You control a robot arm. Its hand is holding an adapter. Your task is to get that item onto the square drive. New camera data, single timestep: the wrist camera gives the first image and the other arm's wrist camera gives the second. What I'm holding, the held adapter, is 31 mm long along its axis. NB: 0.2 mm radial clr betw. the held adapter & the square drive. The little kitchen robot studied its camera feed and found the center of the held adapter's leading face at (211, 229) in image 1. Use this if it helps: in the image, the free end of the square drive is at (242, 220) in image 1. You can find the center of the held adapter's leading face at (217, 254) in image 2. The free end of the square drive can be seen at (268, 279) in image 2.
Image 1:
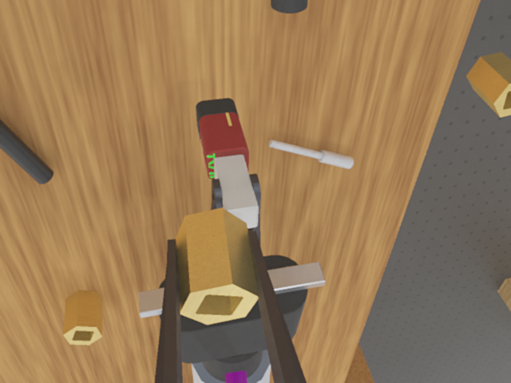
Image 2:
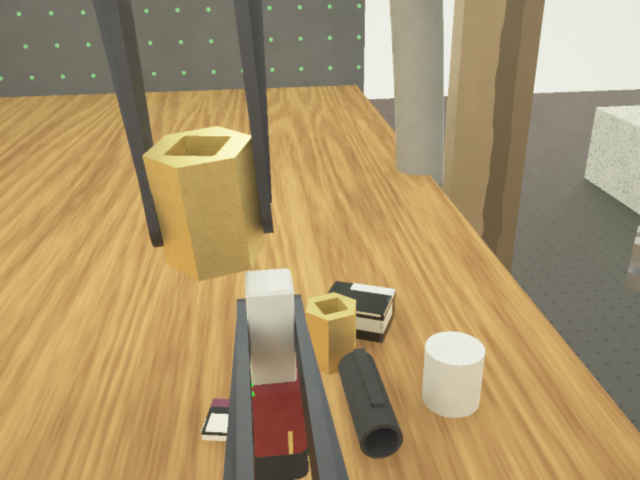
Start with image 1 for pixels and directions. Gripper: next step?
Tilt the adapter's rear end 4° right, pivoting on its leading end. Roll it 19° counterclockwise, as seen from its rear end. Shift the adapter 12.5 mm right and 6.6 mm farther from the camera. Then guide it straight on.
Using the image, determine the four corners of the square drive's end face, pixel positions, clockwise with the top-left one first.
(228, 213), (256, 209), (255, 227), (229, 231)
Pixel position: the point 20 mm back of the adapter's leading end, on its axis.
(216, 276)
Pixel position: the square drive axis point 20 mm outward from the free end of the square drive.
(253, 262)
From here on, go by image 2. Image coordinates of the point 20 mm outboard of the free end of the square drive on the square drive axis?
(264, 212)
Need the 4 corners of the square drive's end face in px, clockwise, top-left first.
(247, 271), (286, 268), (290, 289), (248, 292)
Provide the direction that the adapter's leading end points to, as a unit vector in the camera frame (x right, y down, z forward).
[0.07, 0.86, 0.50]
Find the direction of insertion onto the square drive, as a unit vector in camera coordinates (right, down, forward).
[0.01, 0.88, 0.47]
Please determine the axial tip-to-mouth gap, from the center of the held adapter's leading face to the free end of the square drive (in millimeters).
6.2
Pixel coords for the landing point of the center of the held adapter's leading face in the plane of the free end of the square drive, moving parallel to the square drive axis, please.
(219, 273)
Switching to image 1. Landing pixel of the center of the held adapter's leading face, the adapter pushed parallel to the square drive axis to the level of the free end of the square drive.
(208, 217)
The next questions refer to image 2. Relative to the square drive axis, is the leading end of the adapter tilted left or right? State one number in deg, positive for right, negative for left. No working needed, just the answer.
+4
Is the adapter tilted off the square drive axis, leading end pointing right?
Yes
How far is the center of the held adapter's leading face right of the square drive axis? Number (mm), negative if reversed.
-13.1
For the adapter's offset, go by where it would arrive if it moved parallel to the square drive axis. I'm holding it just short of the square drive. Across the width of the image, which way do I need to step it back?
To the right.
